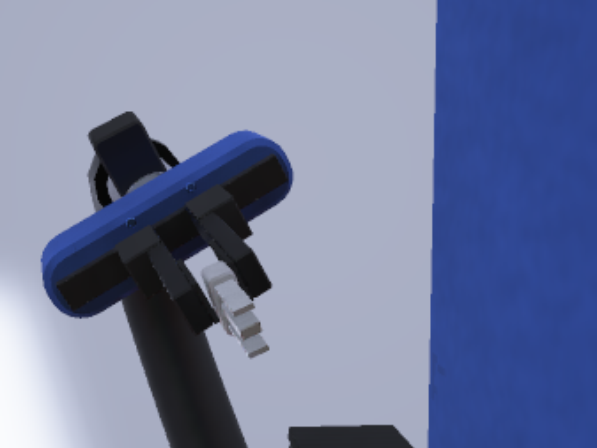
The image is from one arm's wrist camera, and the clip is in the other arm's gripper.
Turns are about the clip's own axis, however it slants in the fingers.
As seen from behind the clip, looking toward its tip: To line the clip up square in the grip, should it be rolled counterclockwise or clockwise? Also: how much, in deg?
clockwise, 9°
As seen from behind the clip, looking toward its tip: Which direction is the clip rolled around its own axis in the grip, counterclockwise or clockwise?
counterclockwise
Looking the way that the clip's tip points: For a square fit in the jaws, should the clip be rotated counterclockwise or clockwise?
clockwise
